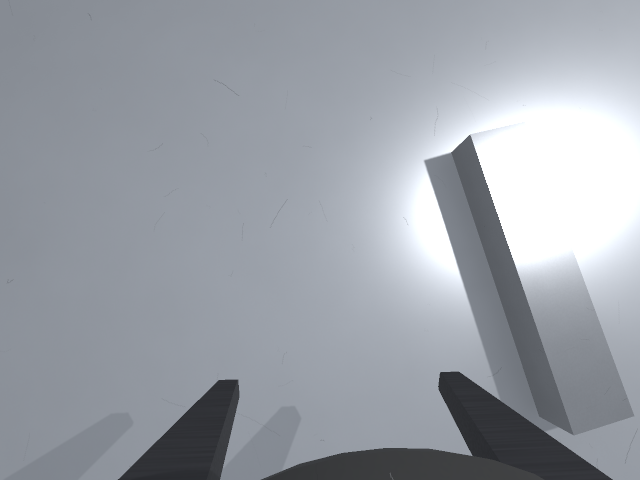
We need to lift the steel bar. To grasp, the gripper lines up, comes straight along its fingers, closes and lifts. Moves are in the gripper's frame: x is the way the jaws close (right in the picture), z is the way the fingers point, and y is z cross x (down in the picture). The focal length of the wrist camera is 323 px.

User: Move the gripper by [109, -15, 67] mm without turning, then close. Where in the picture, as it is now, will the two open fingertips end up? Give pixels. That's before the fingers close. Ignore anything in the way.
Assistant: [464, 266] and [588, 264]

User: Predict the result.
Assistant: It's held firmly, and lifts cleanly.

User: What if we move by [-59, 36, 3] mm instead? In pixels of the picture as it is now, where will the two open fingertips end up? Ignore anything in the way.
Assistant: [85, 467] and [272, 459]

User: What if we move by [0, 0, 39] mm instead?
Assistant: [255, 325] and [405, 321]

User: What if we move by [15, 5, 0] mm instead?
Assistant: [285, 396] and [480, 389]

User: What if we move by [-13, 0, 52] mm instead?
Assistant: [233, 312] and [372, 308]
